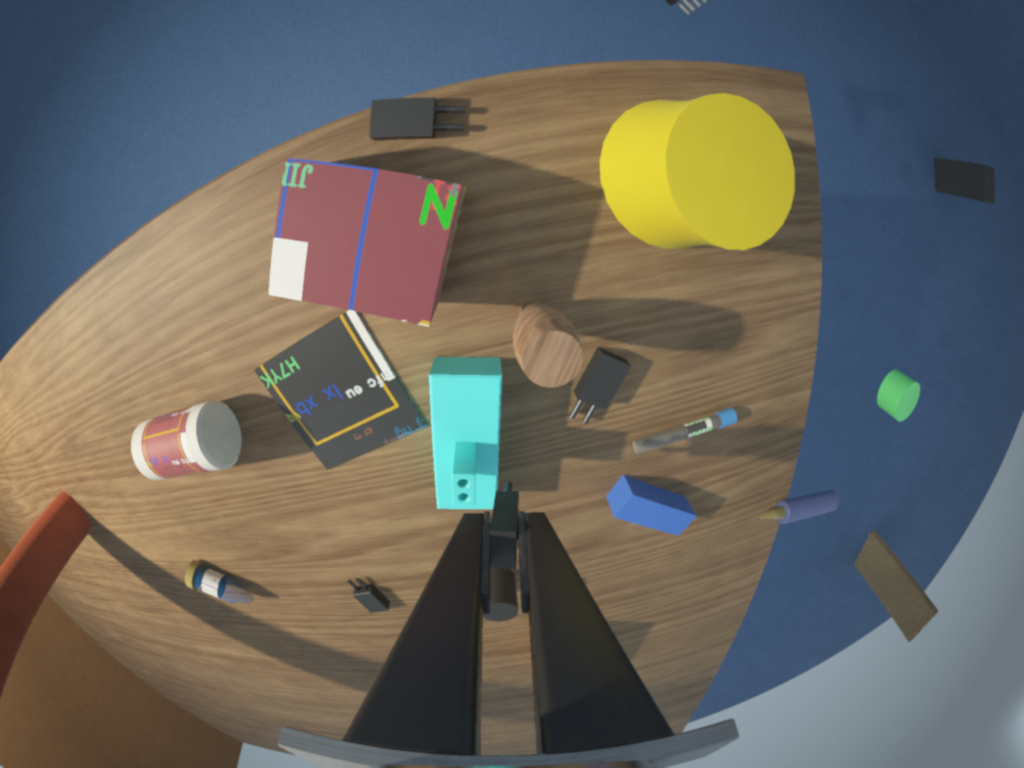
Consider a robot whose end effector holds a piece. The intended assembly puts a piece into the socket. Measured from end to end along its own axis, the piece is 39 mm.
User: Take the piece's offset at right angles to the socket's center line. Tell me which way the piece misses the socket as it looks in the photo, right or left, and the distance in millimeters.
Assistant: Right, 19.1 millimeters

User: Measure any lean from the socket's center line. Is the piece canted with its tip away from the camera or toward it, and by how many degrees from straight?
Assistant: Tip away from the camera, 10°

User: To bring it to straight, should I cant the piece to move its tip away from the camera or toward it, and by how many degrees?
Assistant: Tip toward the camera, 10°

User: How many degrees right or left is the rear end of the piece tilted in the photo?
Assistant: 7° left.

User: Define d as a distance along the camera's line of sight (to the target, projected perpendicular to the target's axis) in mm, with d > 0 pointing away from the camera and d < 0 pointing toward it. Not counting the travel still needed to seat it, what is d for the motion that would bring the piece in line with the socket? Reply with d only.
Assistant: 1.4

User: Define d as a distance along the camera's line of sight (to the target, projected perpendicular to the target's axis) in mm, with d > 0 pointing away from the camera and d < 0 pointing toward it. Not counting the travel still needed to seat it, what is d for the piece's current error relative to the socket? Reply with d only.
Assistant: -1.4
